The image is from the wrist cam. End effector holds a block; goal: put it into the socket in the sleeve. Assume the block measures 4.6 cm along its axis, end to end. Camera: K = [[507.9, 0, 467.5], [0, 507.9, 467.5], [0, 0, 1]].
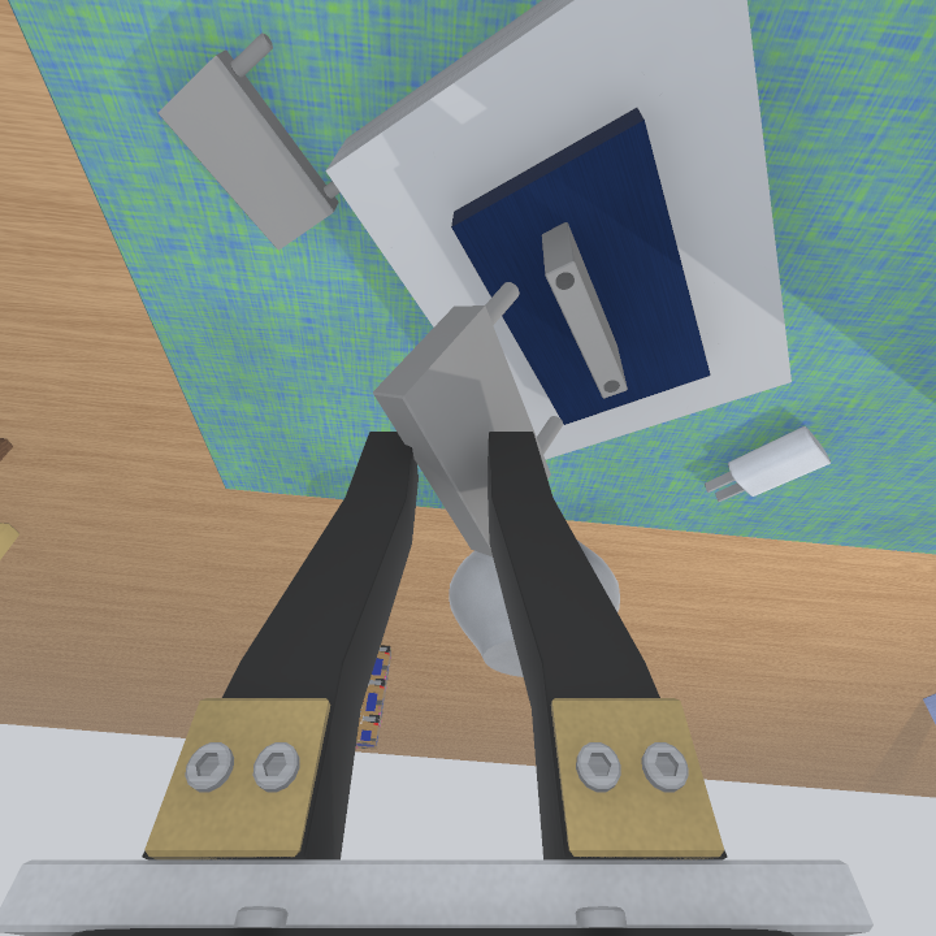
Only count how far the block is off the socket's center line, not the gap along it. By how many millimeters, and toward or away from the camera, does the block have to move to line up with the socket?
13 mm away from the camera.
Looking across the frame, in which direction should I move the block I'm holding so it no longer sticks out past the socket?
To the right.
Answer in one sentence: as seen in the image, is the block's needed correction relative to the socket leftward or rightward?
Its needed correction is rightward.
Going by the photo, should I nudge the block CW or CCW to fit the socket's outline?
Nudge it 7° CCW.
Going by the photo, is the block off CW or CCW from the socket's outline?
It's off 7° CW.
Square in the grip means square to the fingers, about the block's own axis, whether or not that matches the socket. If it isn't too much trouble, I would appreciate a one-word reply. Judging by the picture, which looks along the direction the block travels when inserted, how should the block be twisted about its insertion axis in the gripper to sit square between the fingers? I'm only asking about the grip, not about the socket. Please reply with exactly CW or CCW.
CW
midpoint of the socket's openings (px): [590, 338]
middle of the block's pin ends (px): [536, 361]
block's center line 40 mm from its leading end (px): [456, 468]
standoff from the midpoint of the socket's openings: 24 mm
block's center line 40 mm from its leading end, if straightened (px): [543, 474]
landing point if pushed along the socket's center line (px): [534, 311]
